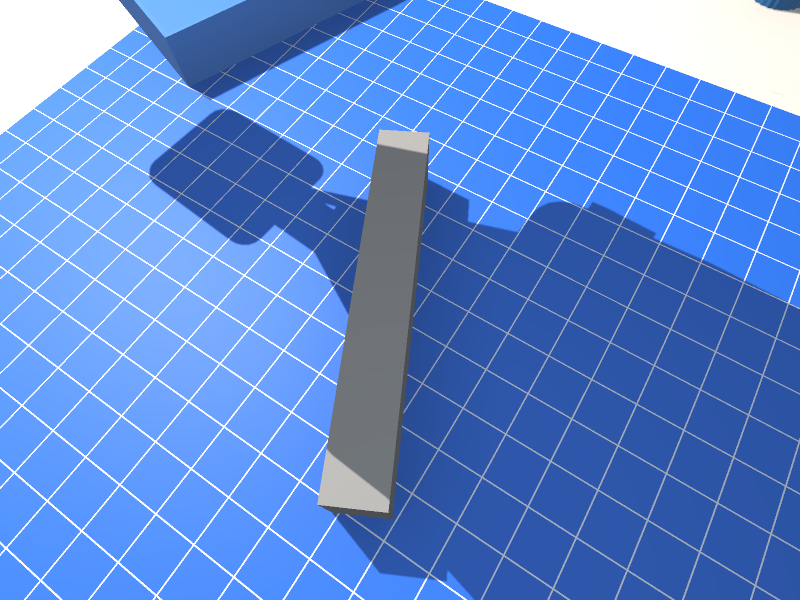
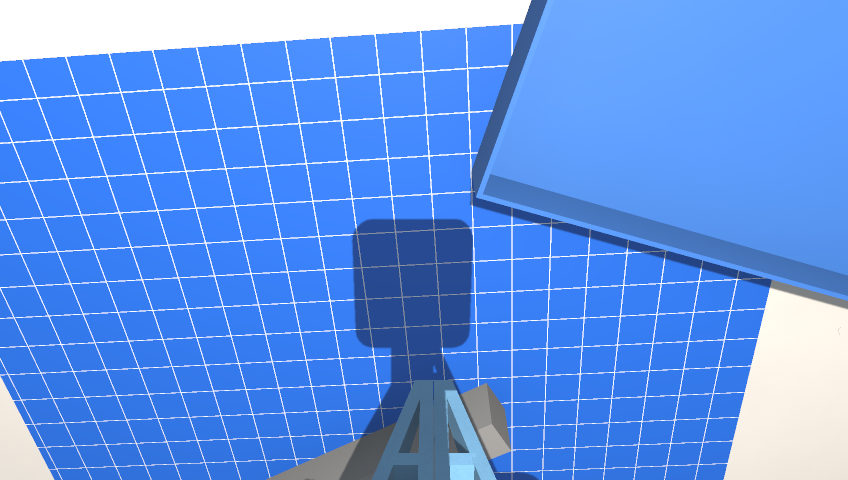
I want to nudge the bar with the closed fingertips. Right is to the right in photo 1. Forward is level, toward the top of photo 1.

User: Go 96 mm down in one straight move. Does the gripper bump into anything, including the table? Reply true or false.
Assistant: false
